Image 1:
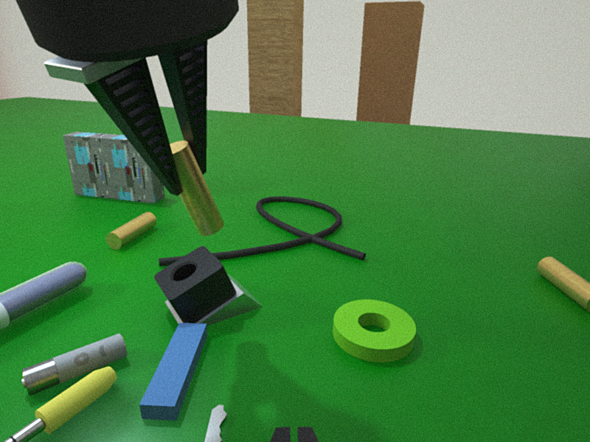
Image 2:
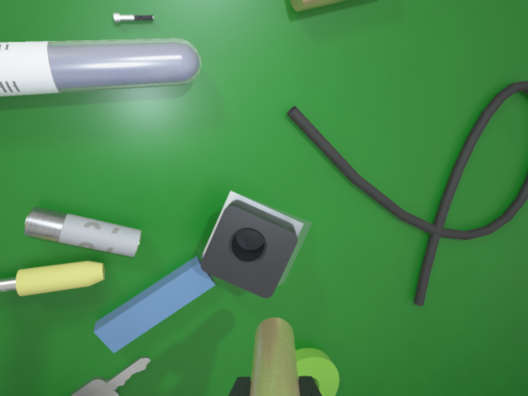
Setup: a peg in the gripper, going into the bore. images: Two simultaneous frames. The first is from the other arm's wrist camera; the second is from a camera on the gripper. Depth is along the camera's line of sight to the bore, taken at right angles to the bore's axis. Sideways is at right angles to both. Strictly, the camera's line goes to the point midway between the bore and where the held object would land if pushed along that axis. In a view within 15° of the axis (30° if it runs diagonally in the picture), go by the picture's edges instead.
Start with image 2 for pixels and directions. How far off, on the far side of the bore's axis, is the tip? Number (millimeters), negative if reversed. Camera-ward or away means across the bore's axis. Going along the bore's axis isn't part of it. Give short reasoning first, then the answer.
Image 2: tip at [274, 335], bore at [247, 246]
Image 1: tip at [211, 227], bore at [183, 270]
Let g be the gap along the axis, d the offset away from image 2's camera, and s the offset to the right in image 2
s ≈ 17.0 mm
In image 2 it looks 33.2 mm out along the axis: 0.26 g + 0.95 d - 0.17 s = 33.2
In image 1 it looks 14.4 mm out along the axis: 0.84 g - 0.5 d + 0.2 s = 14.4
Solving: g = 30.7 mm, d = 29.6 mm
Answer: 29.6
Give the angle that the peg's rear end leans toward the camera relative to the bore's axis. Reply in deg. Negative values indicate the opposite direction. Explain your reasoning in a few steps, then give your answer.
If it were straight, the peg would be seen about 27° from end-on
It's seen about 29° from end-on
Its rear end leans 29 - 27 = 2° away from the camera, so its tip points toward the camera
Answer: -2
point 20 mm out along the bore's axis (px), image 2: [244, 257]
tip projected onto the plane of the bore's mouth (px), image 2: [274, 306]
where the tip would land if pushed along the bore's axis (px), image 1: [229, 264]
